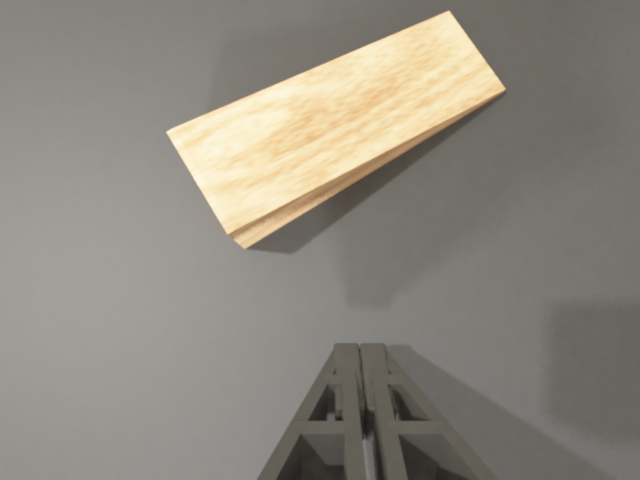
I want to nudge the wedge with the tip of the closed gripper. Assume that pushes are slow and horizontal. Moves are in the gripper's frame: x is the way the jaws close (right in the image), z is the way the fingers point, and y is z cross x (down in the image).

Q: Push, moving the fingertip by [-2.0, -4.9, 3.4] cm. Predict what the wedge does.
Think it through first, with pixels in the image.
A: The push goes from [358, 358] to [290, 153].
In the image, it goes mostly up.
The center of mass is at [314, 138]. Projected to the push's height, it's at [313, 131].
The push's line passes left of the center of mass.
Pushing up, left of the center of mass, turns it clockwise.
Answer: It slides, and turns clockwise by about 15° (seen from above).

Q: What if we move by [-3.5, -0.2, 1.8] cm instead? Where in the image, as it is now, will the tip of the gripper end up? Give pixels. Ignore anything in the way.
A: [242, 314]

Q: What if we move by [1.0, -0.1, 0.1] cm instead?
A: [396, 354]

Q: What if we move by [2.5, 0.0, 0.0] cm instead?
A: [447, 358]
